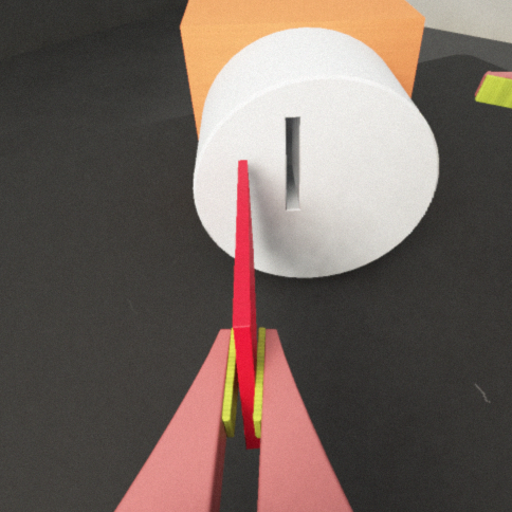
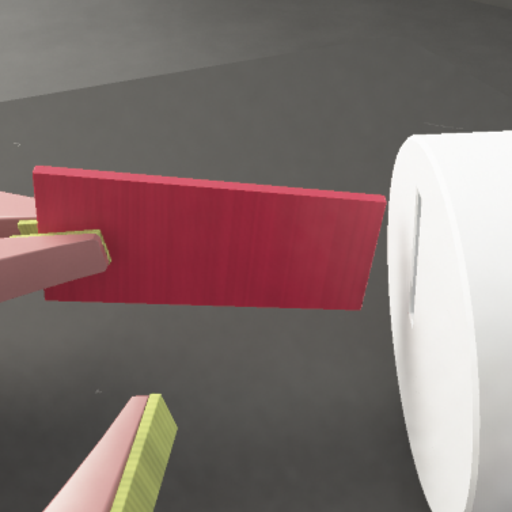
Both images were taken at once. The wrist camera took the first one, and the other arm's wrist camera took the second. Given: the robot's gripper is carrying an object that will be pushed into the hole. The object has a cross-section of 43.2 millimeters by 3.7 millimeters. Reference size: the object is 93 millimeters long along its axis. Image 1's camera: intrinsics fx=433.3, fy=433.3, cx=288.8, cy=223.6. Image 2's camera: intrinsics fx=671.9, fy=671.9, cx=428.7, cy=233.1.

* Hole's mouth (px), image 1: [293, 167]
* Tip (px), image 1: [246, 207]
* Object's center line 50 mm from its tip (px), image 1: [247, 281]
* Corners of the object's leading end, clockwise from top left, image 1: [237, 159], [247, 159], [253, 250], [245, 250]
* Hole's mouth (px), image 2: [414, 261]
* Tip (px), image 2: [372, 255]
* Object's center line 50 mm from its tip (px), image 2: [206, 246]
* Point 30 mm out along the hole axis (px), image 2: [308, 270]
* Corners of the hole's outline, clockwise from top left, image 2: [416, 188], [421, 199], [412, 326], [408, 313]
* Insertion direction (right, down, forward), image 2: [0.97, -0.07, 0.21]
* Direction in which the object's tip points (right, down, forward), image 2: [0.95, 0.07, 0.31]
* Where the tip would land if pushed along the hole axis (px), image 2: [399, 253]
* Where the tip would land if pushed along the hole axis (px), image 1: [246, 195]
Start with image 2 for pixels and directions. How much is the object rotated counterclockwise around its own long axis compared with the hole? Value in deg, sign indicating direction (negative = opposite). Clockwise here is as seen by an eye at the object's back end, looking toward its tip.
0
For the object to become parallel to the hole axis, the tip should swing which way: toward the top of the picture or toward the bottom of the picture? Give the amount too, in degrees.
Up, 8°
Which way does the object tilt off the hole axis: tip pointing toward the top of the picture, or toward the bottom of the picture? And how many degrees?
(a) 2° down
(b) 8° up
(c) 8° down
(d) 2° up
c
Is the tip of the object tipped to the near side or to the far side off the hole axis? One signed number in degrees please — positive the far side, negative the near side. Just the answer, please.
6
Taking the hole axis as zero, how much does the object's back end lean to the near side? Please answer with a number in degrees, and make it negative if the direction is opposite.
6
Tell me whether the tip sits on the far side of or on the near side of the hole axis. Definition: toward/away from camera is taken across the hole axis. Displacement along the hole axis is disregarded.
Far side
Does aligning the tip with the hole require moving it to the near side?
Yes
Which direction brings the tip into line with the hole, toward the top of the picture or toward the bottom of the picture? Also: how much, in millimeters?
Down, 2.7 mm
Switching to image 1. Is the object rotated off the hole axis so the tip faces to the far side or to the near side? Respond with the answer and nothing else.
Far side
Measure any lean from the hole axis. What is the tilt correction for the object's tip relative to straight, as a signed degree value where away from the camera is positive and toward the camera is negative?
-10°
